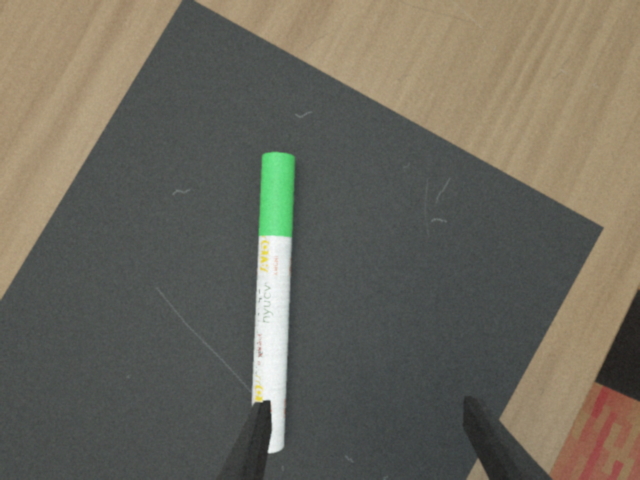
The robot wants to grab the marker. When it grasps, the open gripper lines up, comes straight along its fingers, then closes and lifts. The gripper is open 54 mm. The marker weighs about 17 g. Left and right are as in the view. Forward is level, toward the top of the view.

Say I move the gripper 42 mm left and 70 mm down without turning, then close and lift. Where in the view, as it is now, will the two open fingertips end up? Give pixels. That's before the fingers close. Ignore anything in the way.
[198, 358] and [319, 356]

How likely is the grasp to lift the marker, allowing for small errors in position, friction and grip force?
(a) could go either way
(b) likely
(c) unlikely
c

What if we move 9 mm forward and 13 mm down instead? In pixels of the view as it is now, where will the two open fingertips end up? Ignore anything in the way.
[277, 371] and [449, 368]

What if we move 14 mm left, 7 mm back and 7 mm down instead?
[228, 427] and [408, 424]

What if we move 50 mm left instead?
[98, 413] and [286, 409]

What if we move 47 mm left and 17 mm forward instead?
[111, 352] and [298, 348]

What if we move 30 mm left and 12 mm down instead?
[181, 399] and [353, 396]

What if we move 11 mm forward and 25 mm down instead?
[281, 355] and [439, 352]

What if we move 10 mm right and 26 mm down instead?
[309, 388] and [467, 385]

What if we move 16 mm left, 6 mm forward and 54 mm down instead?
[251, 352] and [383, 349]
